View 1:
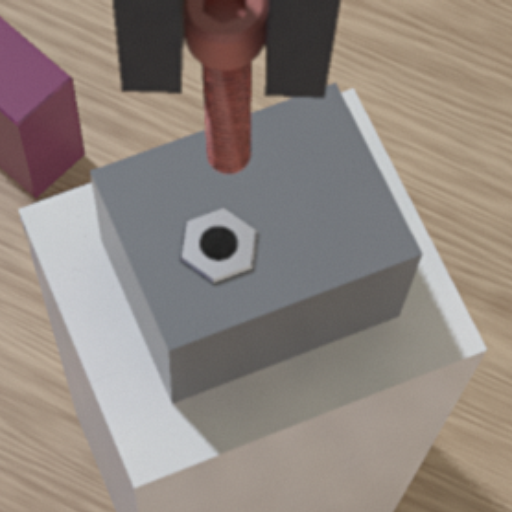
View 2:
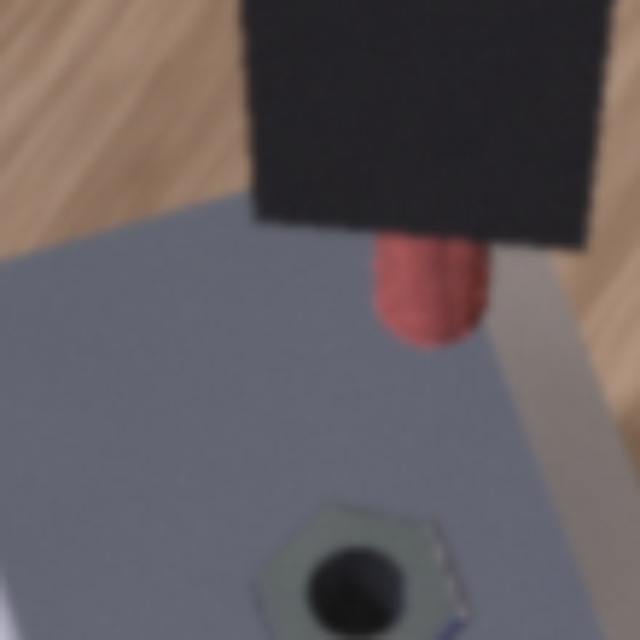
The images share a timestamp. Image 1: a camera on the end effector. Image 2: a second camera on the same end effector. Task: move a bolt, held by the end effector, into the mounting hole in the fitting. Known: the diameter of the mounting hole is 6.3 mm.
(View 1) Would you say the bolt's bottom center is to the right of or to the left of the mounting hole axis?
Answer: Right

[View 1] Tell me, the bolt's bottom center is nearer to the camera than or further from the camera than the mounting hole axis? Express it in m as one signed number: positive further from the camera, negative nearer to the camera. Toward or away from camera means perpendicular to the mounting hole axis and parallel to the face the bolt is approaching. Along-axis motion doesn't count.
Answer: -0.004

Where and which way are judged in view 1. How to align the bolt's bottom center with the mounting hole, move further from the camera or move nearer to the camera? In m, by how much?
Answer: Further, 0.004 m

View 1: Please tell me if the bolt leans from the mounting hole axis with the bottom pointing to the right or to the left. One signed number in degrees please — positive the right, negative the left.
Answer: 2

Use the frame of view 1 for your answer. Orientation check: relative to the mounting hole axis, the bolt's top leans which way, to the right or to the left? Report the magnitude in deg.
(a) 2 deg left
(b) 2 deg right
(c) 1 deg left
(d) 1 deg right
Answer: a
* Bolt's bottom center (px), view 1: (229, 155)
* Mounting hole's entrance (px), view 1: (218, 243)
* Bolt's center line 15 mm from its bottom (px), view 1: (227, 85)
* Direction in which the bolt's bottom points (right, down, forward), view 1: [0.03, 0.25, 0.97]
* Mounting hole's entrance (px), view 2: (357, 593)
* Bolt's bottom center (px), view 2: (431, 297)
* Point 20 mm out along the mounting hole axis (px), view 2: (355, 418)
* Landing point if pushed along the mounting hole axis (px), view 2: (423, 584)
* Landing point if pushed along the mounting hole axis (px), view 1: (224, 265)
